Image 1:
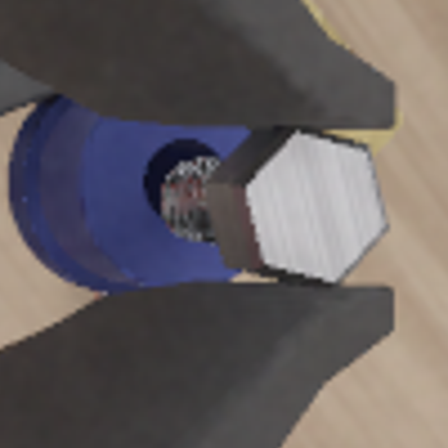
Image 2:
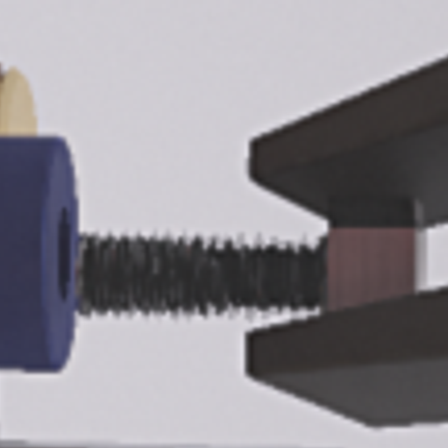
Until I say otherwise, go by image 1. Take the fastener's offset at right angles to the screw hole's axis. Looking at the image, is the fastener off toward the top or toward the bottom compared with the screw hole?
It's off toward the bottom of the image.

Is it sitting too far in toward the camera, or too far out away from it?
Too far out away from it

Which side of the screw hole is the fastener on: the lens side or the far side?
the far side
